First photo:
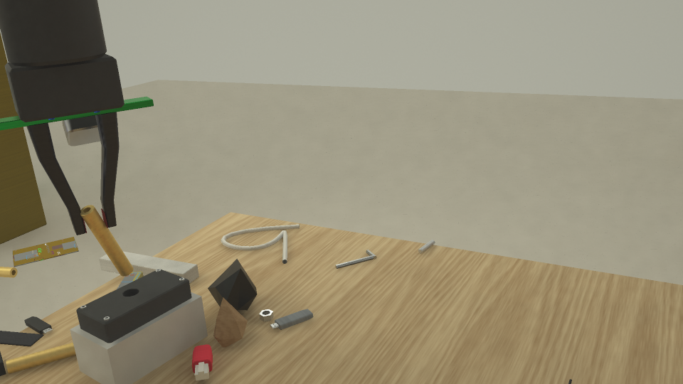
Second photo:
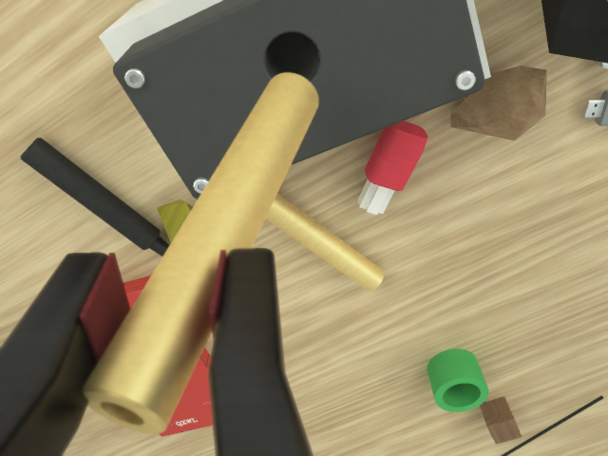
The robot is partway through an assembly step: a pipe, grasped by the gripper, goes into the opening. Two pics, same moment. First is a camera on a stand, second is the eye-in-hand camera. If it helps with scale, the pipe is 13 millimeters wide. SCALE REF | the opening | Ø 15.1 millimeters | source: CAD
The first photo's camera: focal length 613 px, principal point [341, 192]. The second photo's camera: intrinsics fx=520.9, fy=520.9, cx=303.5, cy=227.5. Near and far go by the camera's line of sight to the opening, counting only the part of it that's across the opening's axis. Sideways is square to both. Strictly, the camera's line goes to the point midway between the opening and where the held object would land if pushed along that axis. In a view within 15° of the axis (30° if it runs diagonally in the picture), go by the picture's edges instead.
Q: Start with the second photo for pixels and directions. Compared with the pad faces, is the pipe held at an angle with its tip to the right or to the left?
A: Right

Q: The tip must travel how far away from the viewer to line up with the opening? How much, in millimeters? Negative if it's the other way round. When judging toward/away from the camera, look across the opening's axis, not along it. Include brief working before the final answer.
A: The second photo: tip at [292, 97], opening at [292, 61]
The first photo: tip at [126, 271], opening at [130, 292]
Let g be the gap along the axis, d the offset away from the second photo's camera, and s the offset to the right in the second photo
s ≈ 0.0 mm
In the second photo it looks 8.1 mm out along the axis: 0.29 g + 0.96 d = 8.1
In the first photo it looks 20.3 mm out along the axis: 0.9 g - 0.44 d + 0.05 s = 20.3
Solving: g = 23.2 mm, d = 1.4 mm
Answer: -1.4

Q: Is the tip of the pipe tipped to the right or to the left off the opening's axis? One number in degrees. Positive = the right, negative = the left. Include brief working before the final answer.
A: Tip at [292, 97]
50 mm back along its center line: [207, 254]
If it were straight, that would be at [292, 210]
The difference has a component of 89.9 px to the left
At about 5.99 px/mm, that's 89.9 / 5.99 = 15.0 mm
Its rear end leans asin(15.0 / 50) = 17° that way, so its tip points to the right
Answer: 17

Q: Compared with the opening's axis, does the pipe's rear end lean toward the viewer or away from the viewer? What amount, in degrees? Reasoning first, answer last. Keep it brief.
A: Tip at [292, 97]
50 mm back along its center line: [207, 254]
If it were straight, that would be at [292, 210]
The difference has a component of 57.1 px away from the viewer
At about 4.9 px/mm, that's 57.1 / 4.9 = 11.7 mm
Its rear end leans asin(11.7 / 50) = 14° that way, so its tip points toward the viewer
Answer: Away, 14°
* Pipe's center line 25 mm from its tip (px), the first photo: [115, 253]
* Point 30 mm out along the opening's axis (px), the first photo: [125, 264]
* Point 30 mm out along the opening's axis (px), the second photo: [292, 101]
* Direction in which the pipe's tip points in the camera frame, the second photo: [0.29, -0.72, 0.64]
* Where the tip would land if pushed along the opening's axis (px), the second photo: [292, 66]
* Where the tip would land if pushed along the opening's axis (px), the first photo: [131, 293]
